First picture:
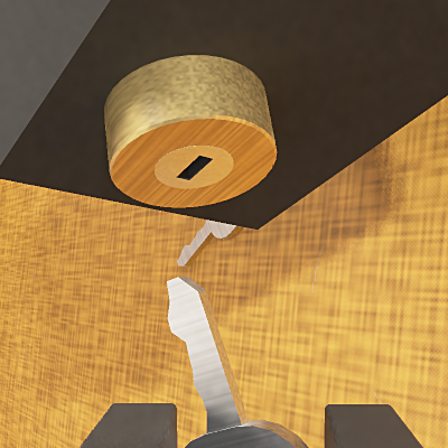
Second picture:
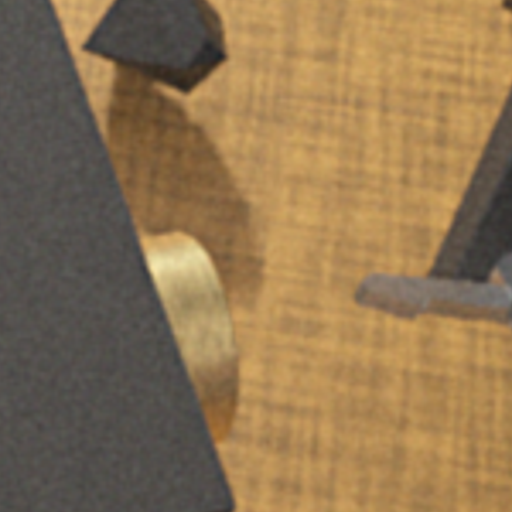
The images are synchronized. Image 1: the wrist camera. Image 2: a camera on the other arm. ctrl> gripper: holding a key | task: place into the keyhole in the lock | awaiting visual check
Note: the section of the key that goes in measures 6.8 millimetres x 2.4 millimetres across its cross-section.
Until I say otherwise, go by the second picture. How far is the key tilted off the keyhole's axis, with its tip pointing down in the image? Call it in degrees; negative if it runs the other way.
-14
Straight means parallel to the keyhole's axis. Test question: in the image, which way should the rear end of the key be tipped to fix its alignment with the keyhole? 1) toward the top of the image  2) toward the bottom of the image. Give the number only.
1
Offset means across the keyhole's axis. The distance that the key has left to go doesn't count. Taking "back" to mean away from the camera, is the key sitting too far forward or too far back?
too far forward
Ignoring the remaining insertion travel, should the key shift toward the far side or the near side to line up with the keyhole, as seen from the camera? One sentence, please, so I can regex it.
It should shift toward the far side.
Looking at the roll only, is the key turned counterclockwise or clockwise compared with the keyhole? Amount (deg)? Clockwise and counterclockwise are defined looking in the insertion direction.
23 degrees clockwise
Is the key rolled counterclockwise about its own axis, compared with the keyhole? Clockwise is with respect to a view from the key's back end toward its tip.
no
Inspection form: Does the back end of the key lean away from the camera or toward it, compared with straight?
The back end leans 14° away from the camera.
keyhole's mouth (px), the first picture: x=194, y=168
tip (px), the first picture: x=176, y=278
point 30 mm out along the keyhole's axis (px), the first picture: x=219, y=346
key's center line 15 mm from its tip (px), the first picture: x=208, y=376
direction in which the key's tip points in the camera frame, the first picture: [-0.31, -0.95, 0.05]
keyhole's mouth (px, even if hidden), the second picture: x=197, y=339
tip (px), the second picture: x=359, y=294
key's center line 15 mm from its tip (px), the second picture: x=459, y=303
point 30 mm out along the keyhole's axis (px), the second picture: x=423, y=291
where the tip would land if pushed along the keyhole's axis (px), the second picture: x=210, y=325
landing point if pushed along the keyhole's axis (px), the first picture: x=162, y=164
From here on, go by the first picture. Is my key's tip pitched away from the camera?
No.
